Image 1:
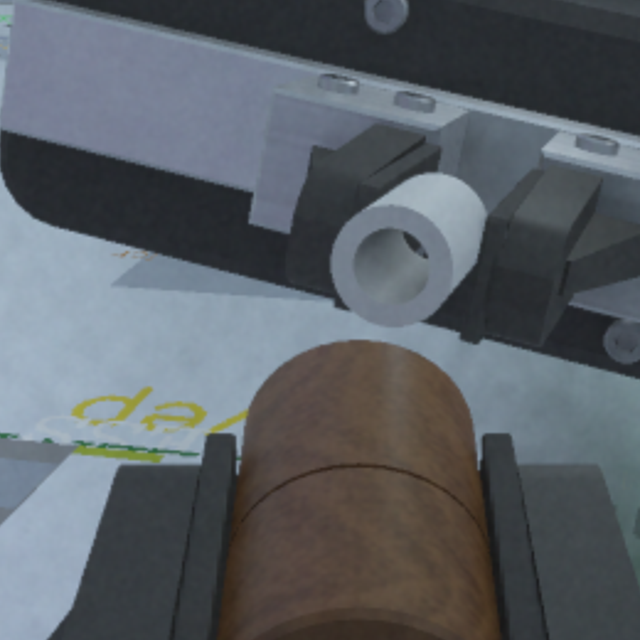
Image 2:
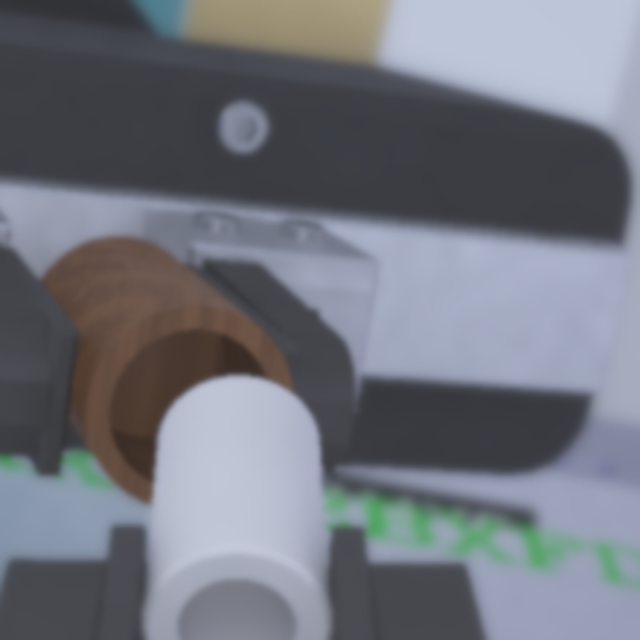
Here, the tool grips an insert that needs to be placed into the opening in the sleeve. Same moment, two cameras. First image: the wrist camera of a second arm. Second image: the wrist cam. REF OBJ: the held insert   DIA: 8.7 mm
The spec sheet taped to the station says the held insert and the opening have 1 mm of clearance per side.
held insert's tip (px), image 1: (391, 266)
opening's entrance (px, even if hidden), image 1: (359, 440)
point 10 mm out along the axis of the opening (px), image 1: (359, 356)
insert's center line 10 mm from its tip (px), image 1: (419, 240)
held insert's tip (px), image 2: (238, 447)
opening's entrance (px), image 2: (191, 410)
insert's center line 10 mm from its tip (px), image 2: (237, 551)
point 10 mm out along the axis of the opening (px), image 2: (233, 458)
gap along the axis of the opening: 17 mm
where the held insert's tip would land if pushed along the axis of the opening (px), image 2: (163, 363)
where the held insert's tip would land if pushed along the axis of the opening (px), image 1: (397, 398)
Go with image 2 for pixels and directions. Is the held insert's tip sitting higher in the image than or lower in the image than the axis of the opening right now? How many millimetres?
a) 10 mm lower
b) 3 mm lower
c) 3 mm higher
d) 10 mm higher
c
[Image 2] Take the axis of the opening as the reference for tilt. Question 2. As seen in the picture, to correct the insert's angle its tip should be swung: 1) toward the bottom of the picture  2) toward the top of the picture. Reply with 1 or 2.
1
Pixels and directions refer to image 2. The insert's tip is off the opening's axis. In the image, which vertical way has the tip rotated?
Up
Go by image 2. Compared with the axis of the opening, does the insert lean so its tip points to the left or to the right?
right
